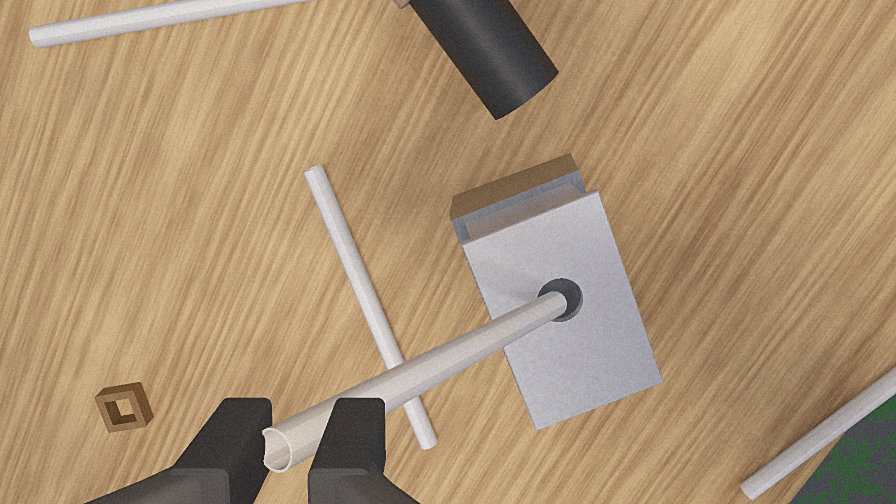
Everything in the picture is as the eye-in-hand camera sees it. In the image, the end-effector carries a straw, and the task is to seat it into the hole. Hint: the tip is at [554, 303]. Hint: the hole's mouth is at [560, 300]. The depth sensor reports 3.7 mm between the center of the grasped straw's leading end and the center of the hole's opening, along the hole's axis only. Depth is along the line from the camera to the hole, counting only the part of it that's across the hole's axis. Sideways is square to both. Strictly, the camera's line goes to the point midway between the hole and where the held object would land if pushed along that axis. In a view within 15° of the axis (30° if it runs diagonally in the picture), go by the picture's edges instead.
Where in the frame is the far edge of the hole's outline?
[571, 318]

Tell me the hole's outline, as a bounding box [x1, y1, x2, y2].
[537, 278, 583, 322]

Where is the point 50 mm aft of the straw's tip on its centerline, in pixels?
[484, 340]

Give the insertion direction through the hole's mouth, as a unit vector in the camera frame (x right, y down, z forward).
[-0.07, -0.28, 0.96]

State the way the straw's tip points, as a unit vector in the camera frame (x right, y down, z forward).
[0.49, -0.14, 0.86]

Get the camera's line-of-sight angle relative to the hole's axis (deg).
23 degrees

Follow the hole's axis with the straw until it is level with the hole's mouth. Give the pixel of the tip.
[552, 299]

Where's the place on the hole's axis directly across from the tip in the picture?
[562, 304]

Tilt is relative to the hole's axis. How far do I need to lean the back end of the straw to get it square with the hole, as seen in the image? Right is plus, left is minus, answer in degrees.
24°

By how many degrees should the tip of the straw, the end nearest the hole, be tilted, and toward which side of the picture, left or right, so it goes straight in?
24° to the left

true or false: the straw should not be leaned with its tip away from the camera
true

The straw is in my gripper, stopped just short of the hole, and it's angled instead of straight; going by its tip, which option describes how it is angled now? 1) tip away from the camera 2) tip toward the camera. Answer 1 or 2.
1

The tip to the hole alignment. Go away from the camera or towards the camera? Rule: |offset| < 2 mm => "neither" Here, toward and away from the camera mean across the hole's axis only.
neither

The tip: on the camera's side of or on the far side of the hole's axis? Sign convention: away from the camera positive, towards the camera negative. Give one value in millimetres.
-1.5
